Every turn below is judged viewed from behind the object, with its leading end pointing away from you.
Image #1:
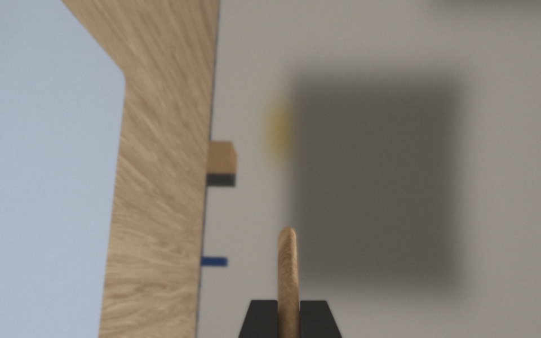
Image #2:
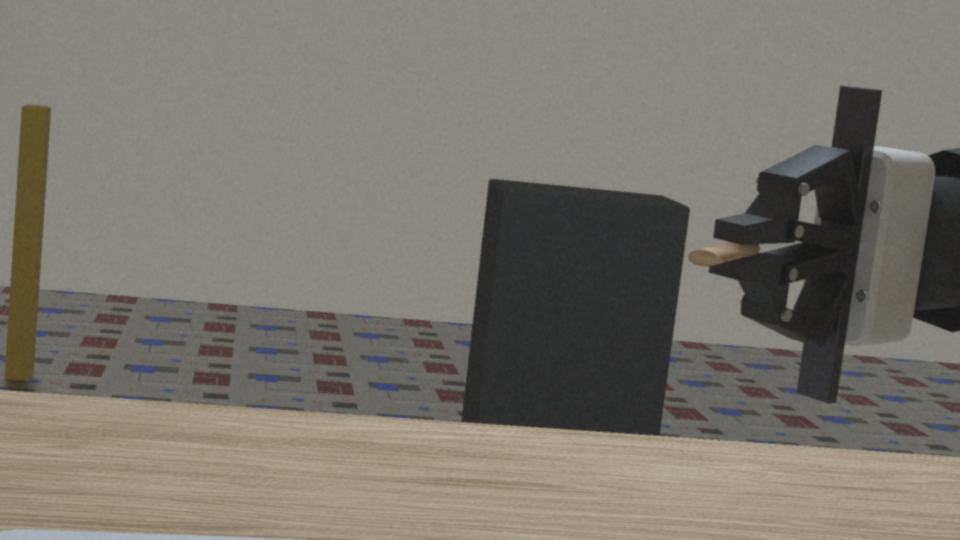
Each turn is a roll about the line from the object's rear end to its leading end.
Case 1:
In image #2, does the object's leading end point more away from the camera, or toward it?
toward
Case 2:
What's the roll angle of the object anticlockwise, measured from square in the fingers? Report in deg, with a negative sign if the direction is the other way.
-4
